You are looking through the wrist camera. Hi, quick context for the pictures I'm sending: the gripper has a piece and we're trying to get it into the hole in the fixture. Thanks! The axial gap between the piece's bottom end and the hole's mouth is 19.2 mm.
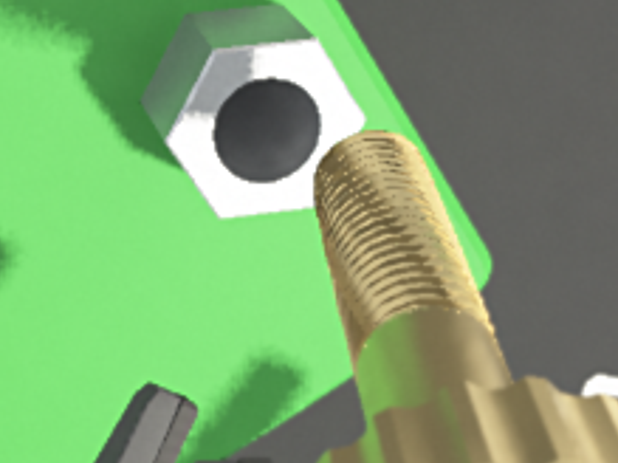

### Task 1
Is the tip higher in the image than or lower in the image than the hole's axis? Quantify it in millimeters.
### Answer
higher, 1.2 mm
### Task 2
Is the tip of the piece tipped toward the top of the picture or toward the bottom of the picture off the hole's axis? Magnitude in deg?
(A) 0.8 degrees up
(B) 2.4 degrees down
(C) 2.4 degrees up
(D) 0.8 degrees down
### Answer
C
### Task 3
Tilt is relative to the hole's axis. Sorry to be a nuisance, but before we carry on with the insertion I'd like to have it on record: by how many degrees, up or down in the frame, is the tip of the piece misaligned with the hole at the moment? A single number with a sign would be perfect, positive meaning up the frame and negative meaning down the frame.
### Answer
+2.4°
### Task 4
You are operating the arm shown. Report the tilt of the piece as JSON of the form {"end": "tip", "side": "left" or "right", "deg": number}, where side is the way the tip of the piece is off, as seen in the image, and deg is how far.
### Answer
{"end": "tip", "side": "right", "deg": 10.8}
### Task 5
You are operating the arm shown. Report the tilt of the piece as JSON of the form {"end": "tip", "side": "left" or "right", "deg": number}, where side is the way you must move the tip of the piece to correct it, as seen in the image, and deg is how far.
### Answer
{"end": "tip", "side": "left", "deg": 10.8}
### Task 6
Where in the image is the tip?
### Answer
(368, 182)
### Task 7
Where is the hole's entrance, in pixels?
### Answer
(267, 131)
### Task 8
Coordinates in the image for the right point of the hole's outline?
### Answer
(322, 127)
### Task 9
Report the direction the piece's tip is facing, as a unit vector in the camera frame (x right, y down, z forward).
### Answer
[-0.01, -0.46, 0.89]
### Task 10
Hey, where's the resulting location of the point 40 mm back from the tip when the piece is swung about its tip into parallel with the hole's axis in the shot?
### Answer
(532, 369)
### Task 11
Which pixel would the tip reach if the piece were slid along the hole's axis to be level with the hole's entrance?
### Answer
(312, 117)
